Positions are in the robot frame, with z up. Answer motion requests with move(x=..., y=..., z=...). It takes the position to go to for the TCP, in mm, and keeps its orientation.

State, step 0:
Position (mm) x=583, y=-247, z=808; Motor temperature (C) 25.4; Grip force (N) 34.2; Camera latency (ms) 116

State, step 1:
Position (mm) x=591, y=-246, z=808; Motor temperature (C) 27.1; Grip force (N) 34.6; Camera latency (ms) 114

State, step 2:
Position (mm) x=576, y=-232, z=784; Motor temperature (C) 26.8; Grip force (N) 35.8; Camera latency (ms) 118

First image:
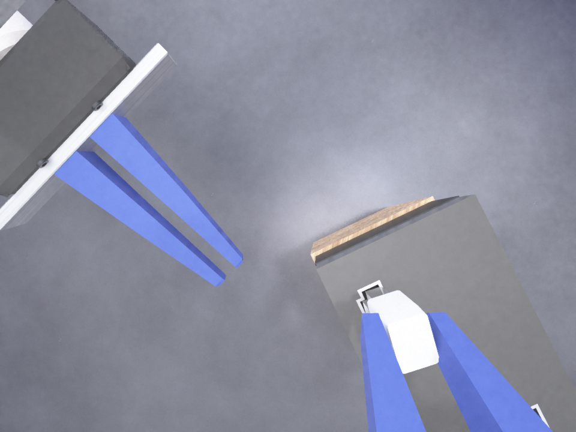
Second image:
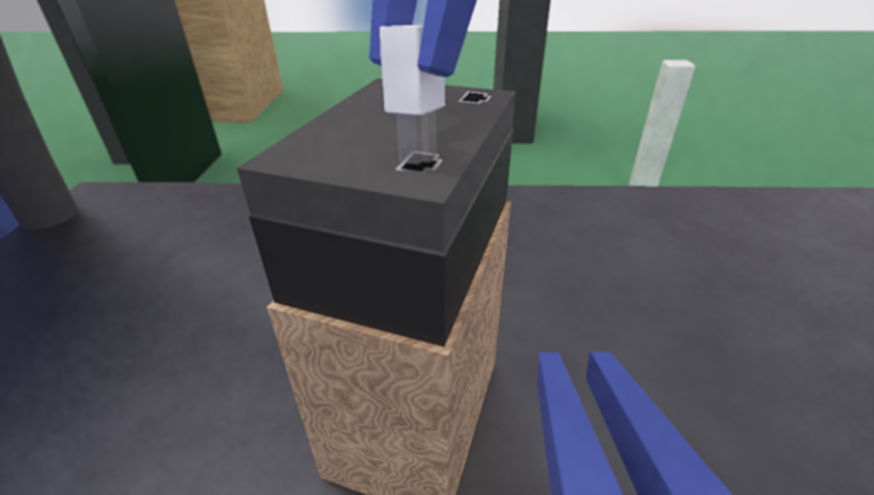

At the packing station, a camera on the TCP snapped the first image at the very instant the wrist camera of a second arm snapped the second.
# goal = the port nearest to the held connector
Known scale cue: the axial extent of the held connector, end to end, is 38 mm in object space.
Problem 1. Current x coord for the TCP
576
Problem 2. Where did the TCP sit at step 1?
x=591, y=-246, z=808
